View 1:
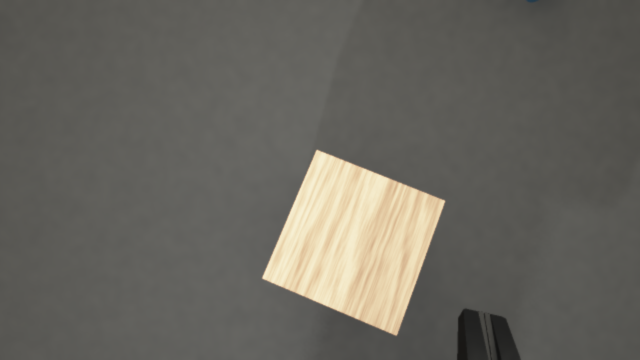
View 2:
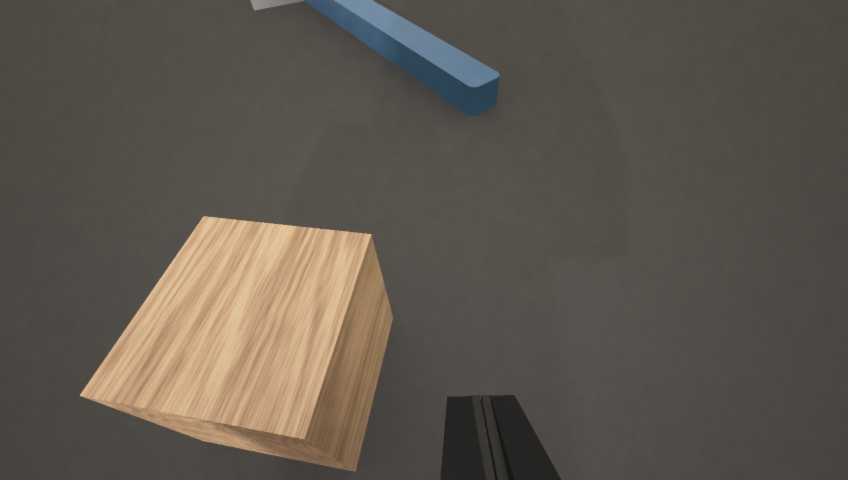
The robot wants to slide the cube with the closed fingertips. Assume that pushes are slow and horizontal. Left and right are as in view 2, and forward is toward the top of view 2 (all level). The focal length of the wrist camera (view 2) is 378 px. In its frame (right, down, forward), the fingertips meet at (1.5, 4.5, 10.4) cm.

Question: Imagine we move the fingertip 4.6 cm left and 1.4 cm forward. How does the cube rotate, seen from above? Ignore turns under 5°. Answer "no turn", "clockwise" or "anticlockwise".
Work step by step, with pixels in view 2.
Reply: The push goes from (480, 403) to (322, 357).
In view 2, it goes mostly left.
The center of mass is at (280, 345). Projected to the push's height, it's at (277, 342).
The push's line passes through the center of mass.
Pushing left, through the center of mass, slides it with almost no turn.
Answer: no turn
